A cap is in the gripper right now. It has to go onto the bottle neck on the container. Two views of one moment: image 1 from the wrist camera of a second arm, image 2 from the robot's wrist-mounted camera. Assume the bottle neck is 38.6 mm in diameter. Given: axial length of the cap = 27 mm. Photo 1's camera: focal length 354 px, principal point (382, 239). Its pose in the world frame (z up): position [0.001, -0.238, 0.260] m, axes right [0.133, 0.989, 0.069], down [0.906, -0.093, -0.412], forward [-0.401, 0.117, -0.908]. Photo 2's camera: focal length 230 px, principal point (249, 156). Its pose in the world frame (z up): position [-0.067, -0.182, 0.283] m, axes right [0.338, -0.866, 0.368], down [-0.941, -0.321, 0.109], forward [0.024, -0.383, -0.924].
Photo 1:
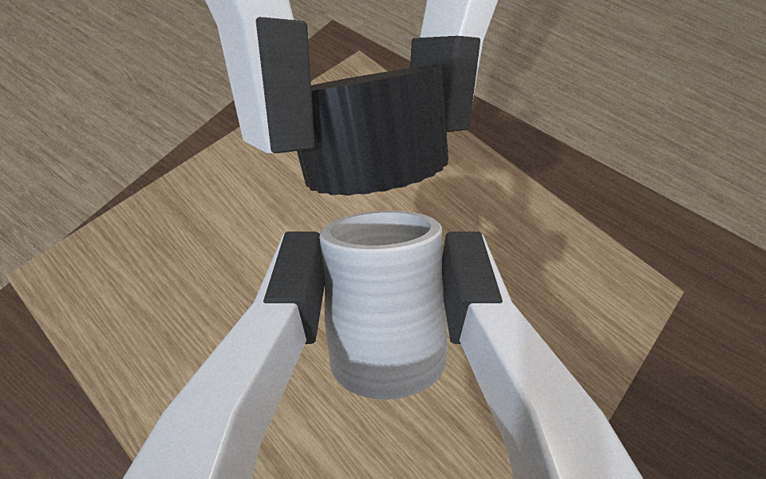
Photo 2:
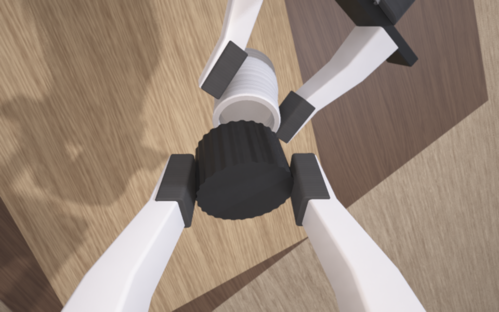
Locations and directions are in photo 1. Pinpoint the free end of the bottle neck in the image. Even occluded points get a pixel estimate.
(380, 226)
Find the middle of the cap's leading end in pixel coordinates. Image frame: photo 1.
(376, 168)
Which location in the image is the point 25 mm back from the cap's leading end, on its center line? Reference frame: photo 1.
(362, 84)
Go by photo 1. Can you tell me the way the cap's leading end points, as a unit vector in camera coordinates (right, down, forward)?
[0.15, 0.88, 0.45]
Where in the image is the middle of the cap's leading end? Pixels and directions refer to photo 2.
(238, 154)
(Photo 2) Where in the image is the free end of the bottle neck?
(246, 123)
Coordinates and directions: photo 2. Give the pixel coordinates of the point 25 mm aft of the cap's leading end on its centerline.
(246, 192)
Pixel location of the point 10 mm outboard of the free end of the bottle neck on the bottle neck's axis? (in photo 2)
(246, 135)
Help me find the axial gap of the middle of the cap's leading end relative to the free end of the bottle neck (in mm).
17 mm
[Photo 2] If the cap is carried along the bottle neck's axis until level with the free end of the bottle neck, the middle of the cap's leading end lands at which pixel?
(238, 132)
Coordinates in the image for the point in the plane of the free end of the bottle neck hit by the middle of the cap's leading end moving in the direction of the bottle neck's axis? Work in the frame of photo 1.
(379, 219)
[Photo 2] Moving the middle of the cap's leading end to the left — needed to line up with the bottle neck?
no
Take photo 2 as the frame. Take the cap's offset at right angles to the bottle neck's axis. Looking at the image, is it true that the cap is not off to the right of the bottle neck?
Yes
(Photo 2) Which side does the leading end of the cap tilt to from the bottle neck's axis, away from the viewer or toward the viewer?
away
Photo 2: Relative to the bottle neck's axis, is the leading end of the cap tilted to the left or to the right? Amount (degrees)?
left, 9 degrees
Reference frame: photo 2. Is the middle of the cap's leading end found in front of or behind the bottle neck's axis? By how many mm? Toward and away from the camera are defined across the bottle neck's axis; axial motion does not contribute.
behind, 7 mm
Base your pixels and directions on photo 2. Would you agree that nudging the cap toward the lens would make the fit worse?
No
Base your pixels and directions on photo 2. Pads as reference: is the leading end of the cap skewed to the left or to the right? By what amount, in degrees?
left, 9 degrees
